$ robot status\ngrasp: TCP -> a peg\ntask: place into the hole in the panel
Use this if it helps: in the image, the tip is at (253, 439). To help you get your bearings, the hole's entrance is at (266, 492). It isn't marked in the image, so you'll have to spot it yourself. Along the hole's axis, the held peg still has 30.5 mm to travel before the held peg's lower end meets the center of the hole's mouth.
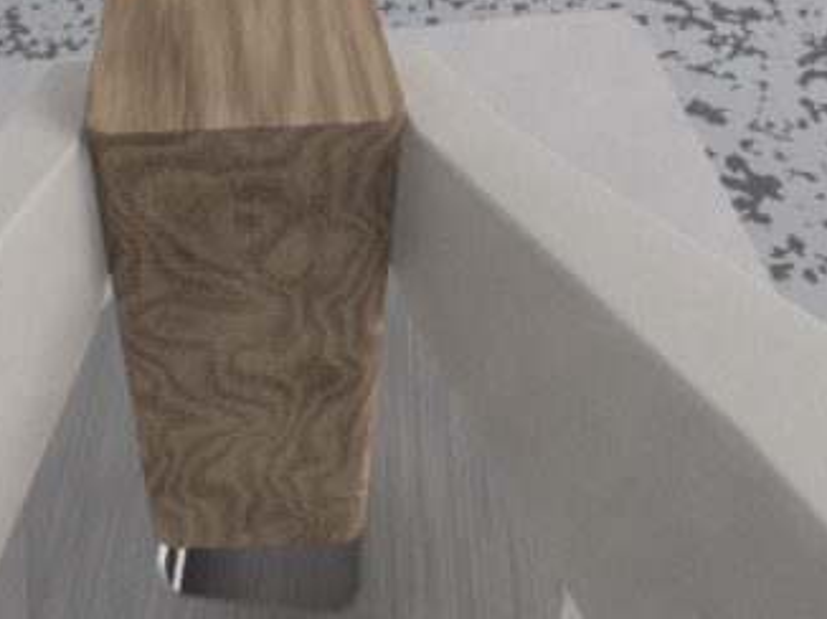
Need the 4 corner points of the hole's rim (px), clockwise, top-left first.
(192, 395), (362, 406), (357, 613), (158, 589)
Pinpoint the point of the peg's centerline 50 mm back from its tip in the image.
(246, 244)
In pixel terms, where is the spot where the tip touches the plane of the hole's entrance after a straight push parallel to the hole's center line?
(276, 509)
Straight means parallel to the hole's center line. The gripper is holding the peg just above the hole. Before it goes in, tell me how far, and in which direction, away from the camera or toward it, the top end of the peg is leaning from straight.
4 degrees, away from the camera
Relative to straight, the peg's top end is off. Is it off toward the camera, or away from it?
away
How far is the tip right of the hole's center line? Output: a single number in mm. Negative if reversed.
0.9
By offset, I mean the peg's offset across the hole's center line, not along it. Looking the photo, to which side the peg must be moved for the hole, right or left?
Left
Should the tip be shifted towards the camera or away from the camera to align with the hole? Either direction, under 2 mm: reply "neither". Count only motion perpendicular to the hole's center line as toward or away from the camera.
away
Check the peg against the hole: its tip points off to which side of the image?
Left
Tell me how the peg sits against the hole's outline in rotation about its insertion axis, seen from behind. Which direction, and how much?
Counterclockwise, 10 degrees
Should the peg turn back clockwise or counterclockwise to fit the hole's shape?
clockwise
